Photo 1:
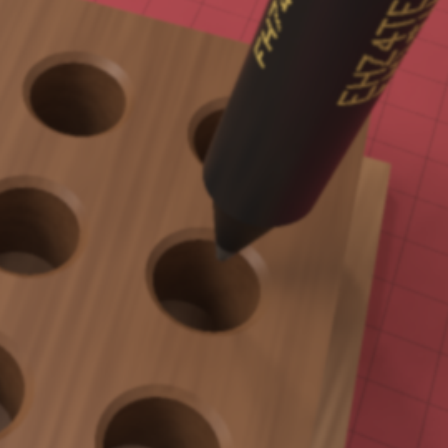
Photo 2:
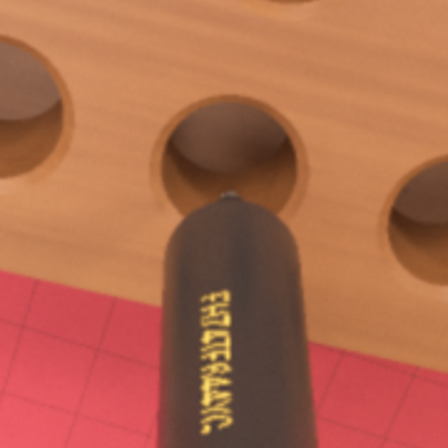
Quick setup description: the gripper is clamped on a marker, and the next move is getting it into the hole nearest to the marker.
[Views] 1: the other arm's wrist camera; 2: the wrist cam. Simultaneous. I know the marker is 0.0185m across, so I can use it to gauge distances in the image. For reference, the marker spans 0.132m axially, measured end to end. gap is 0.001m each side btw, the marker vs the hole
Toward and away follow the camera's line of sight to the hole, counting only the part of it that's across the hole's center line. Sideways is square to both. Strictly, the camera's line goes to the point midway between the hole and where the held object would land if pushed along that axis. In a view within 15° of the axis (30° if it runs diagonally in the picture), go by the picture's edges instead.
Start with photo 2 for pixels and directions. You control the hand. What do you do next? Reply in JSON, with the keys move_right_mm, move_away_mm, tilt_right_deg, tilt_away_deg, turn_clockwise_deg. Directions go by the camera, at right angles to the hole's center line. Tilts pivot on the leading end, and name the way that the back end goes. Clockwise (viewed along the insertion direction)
{"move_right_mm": 0.0, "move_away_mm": -0.3, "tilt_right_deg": 0, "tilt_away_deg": 0, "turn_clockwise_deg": 0}
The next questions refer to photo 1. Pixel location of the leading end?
(221,257)
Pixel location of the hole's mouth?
(208,279)
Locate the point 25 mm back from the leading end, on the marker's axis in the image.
(264,170)
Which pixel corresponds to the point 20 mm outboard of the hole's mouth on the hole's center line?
(239,218)
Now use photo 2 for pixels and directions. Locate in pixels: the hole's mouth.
(229,173)
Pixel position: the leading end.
(230,197)
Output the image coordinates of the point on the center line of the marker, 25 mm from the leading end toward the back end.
(232,272)
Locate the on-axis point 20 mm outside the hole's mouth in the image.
(230,230)
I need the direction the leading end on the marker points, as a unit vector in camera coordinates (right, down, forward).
[-0.02, -0.61, 0.79]
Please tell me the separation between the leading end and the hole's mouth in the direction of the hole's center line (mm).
7.9 mm
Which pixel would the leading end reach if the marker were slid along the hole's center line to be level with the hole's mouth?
(229,175)
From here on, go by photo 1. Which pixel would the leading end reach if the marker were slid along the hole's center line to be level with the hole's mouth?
(210,279)
